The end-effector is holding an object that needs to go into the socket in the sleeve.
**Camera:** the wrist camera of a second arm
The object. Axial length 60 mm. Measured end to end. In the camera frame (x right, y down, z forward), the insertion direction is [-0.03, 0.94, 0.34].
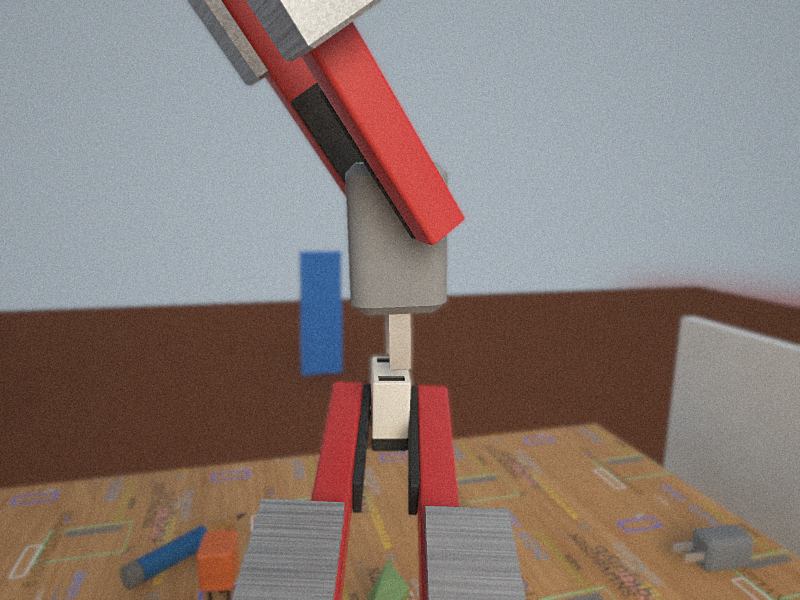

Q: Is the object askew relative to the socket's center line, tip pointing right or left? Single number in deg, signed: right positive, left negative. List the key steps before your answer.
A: Tip at (398, 361)
30 mm back along its center line: (396, 266)
If it were straight, that would be at (401, 268)
The difference has a component of 5.0 px left
At about 3.42 px/mm, that's 5.0 / 3.42 = 1.5 mm
Its tail end leans asin(1.5 / 30) = 3° that way, so its tip points right
Answer: 3
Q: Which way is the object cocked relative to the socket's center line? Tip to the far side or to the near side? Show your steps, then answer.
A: If it were straight, the object would be seen about 65° from end-on
It's seen about 68° from end-on
Its tail end leans 68 - 65 = 3° to the far side, so its tip points to the near side
Answer: Near side
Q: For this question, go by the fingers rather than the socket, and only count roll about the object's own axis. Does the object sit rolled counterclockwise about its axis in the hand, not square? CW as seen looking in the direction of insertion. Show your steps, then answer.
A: Across its tip, its midline runs from (388, 362) to (408, 361)
Square in the fingers, that would run from (388, 363) to (407, 359)
So it's rolled about 18° clockwise
Answer: No
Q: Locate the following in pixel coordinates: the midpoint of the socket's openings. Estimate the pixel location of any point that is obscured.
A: (390, 369)
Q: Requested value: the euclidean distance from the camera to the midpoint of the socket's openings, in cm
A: 17.4 cm
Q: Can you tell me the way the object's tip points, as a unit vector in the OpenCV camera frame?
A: [0.02, 0.96, 0.28]
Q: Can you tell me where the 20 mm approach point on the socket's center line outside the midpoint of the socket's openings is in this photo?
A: (392, 308)
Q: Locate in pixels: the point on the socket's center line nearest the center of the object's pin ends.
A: (390, 360)
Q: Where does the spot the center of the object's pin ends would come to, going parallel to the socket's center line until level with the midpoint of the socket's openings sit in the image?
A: (397, 370)
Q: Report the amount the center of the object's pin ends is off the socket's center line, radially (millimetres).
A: 2.5 mm
